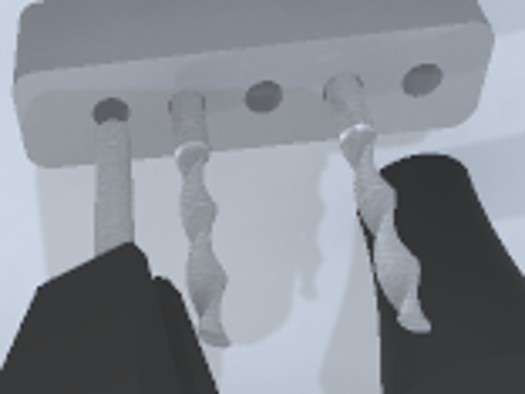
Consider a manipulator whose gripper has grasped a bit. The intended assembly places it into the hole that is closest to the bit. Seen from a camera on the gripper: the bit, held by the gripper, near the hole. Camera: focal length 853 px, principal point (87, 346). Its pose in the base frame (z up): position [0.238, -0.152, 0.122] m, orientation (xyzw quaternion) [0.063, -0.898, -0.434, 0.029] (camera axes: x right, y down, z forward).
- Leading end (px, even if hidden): (112, 132)
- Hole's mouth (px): (111, 113)
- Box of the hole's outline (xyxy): [92, 98, 129, 129]
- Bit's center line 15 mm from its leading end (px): (114, 204)
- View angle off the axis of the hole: 36°
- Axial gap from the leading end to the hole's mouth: 0.74 cm
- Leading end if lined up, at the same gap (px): (112, 146)
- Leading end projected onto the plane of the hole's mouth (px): (111, 100)

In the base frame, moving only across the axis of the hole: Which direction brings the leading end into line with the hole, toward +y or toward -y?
+y

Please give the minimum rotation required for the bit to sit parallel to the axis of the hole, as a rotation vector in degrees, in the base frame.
[-1, 0, 0]

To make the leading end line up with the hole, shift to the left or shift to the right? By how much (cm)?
Left, 0.01 cm

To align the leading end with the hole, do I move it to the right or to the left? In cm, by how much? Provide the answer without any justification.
Left, 0.01 cm

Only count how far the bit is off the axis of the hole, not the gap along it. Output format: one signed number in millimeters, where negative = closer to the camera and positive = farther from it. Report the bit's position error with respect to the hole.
-2.4

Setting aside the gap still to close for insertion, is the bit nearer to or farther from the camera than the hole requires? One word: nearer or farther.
nearer

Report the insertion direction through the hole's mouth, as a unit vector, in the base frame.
[0.00, 0.00, -1.00]

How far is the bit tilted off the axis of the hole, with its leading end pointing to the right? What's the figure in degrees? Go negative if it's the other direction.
0

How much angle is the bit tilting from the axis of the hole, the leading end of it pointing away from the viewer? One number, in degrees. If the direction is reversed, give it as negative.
1

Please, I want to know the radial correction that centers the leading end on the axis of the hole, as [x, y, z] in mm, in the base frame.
[-0.3, 2.3, 0.0]

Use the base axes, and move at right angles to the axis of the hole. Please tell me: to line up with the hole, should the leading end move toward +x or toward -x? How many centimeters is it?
-x, 0.03 cm
